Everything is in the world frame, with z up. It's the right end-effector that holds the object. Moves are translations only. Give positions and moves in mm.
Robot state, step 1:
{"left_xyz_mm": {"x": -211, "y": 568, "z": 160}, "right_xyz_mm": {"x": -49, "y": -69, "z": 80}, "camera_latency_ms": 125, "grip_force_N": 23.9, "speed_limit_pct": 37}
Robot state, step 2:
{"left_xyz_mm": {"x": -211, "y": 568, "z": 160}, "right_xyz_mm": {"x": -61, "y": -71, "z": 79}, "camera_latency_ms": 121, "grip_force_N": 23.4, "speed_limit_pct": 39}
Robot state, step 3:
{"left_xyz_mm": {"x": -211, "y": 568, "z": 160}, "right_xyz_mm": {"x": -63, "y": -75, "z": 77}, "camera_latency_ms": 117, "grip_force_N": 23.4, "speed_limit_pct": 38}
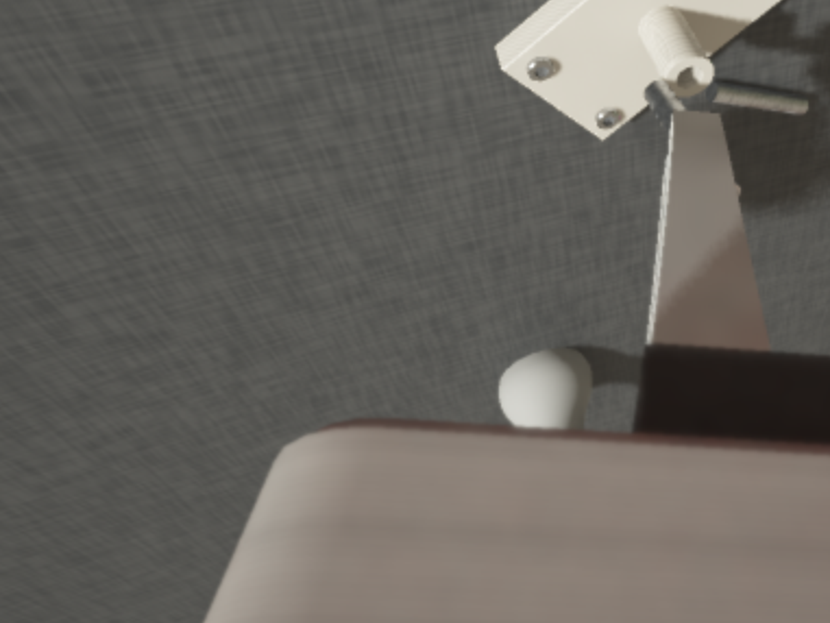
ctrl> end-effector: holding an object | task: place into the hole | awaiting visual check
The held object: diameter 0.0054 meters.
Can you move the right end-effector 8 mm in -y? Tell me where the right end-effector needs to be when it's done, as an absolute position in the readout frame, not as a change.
{"x": -63, "y": -83, "z": 77}
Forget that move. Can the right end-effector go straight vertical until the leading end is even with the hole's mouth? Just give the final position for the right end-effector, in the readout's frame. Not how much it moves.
{"x": -63, "y": -75, "z": 77}
